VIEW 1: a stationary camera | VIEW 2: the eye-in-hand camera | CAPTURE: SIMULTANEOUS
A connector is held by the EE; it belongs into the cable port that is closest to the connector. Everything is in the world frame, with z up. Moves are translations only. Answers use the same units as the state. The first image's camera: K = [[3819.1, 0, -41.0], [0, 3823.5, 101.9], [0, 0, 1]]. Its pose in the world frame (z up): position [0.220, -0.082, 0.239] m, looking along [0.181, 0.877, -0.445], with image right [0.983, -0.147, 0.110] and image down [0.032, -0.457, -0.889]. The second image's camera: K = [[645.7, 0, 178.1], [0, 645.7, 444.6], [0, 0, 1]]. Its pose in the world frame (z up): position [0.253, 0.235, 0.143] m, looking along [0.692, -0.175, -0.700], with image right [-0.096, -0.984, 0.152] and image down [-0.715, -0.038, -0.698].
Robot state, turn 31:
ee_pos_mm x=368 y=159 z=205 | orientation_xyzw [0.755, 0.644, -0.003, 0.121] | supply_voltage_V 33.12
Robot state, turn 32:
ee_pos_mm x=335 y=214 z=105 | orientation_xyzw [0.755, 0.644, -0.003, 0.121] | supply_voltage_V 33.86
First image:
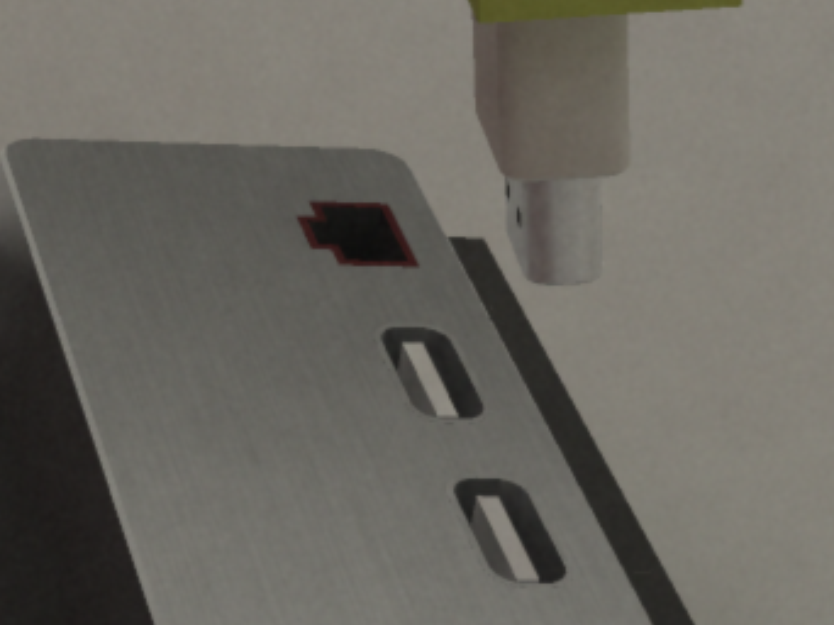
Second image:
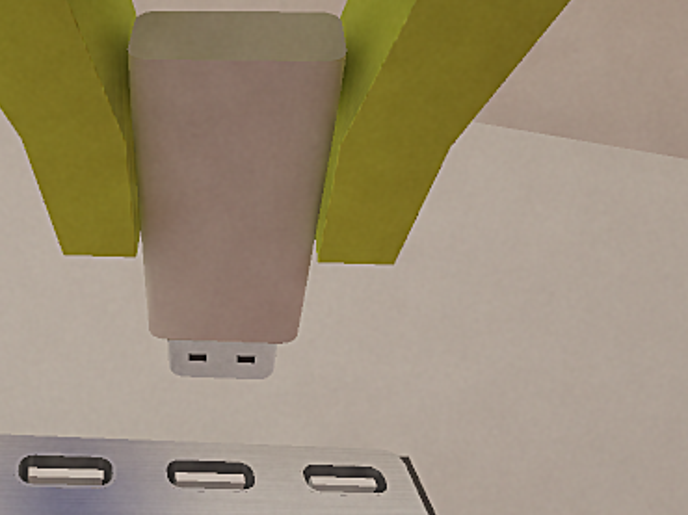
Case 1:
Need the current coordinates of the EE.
x=335 y=214 z=105
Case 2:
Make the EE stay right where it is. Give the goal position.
x=335 y=214 z=105
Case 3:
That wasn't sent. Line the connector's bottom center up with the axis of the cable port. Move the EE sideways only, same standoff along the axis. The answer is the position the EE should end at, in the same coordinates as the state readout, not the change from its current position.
x=335 y=210 z=105
